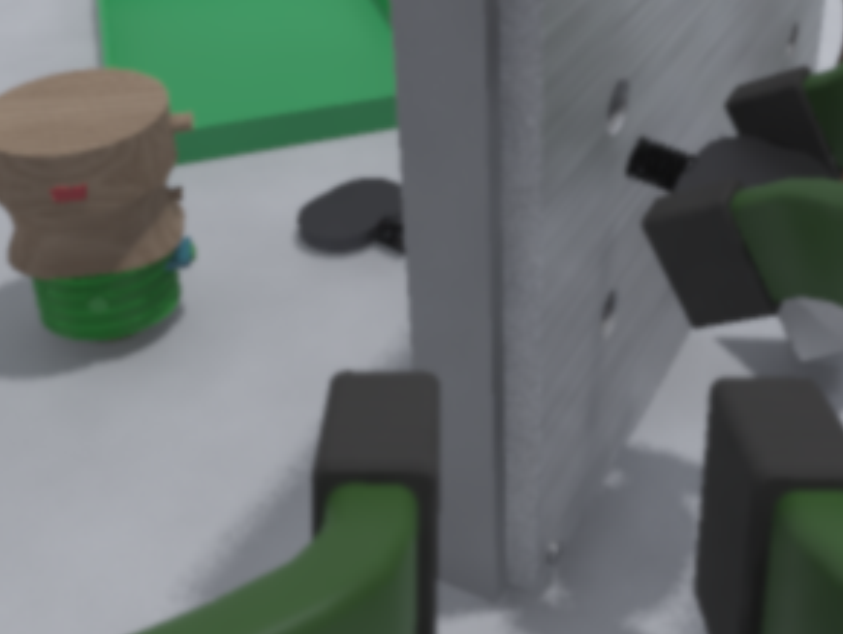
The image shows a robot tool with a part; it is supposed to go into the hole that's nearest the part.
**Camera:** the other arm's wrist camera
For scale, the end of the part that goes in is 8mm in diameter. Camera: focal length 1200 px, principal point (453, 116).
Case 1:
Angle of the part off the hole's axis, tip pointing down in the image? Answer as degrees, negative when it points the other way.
-7.9

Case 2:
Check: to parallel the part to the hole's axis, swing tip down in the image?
Yes

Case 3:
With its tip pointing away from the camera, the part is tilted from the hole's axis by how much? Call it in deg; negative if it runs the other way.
-4.2

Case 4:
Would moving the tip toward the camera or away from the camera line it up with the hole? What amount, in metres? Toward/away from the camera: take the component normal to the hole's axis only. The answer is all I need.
Toward, 0.004 m
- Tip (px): (633, 156)
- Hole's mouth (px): (618, 105)
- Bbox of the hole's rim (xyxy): [608, 80, 627, 130]
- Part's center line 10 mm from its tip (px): (689, 177)
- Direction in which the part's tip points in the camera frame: [-0.87, -0.34, 0.36]
